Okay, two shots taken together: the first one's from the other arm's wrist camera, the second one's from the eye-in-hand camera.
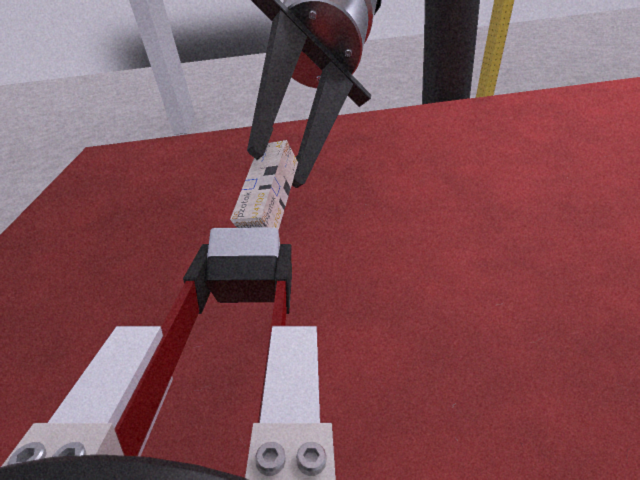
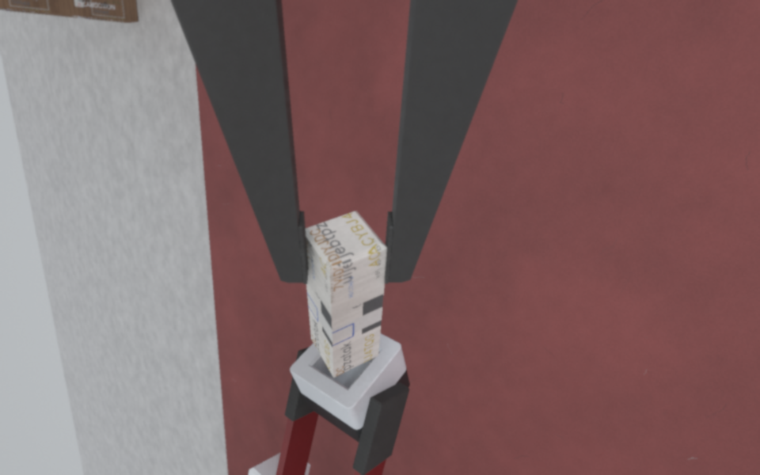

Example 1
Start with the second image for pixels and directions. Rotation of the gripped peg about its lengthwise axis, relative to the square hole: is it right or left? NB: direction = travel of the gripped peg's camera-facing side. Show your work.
Across its tip, its midline runs from (325, 358) to (362, 340)
Matched to the square hole, that would run from (330, 363) to (357, 335)
So it's rolled about 22° left
So: left
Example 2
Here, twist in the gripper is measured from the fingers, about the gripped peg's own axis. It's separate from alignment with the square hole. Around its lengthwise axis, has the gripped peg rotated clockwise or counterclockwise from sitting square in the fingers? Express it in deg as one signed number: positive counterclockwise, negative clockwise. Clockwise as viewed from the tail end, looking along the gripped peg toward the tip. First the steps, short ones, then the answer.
Across its tip, its midline runs from (325, 358) to (362, 340)
Square in the fingers, that would run from (323, 349) to (365, 348)
So it's rolled about 28° counterclockwise
So: +28
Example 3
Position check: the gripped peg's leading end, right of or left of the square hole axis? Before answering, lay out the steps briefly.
Tip at (344, 349), square hole at (345, 357)
Gap along the axis ≈ 6.1 mm
Pushed straight in, it lands at (348, 359)
Its miss has a component of 2.0 px right
Scale that way ≈ 2.93 px/mm
Offset = 2.0 / 2.93 = 0.7 mm
So: right
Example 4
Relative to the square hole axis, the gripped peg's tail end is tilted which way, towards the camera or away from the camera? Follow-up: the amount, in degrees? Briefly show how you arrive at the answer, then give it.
Tip at (344, 349)
50 mm back along its center line: (344, 244)
If it were straight, that would be at (303, 238)
The difference has a component of 15.9 px towards the camera
At about 2.34 px/mm, that's 15.9 / 2.34 = 6.8 mm
Its tail end leans asin(6.8 / 50) = 8° that way, so its tip points away from the camera
So: 8° towards
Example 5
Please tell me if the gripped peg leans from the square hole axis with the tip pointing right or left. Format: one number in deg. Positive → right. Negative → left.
-11
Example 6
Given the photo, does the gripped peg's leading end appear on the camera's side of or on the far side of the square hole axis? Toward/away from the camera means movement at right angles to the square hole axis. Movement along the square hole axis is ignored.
camera's side
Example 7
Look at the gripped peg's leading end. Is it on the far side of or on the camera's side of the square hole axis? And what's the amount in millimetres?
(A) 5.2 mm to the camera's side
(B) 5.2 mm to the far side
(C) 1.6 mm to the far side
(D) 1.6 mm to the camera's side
D
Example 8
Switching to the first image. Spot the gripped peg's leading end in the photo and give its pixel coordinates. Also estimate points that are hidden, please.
(252, 231)
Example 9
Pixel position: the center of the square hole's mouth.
(248, 242)
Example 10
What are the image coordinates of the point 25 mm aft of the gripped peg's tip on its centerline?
(266, 191)
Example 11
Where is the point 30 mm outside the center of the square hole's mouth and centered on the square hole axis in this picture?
(251, 189)
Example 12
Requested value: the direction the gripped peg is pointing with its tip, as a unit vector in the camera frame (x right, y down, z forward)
[-0.20, 0.82, -0.53]
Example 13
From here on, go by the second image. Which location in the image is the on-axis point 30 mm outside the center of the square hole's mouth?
(323, 299)
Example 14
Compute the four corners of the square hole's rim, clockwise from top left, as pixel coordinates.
(342, 330), (379, 349), (347, 387), (311, 364)
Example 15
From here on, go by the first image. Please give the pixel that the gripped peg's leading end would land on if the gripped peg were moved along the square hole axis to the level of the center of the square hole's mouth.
(252, 242)
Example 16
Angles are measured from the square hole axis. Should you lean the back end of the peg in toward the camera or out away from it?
toward
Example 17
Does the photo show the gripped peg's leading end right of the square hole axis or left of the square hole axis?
right
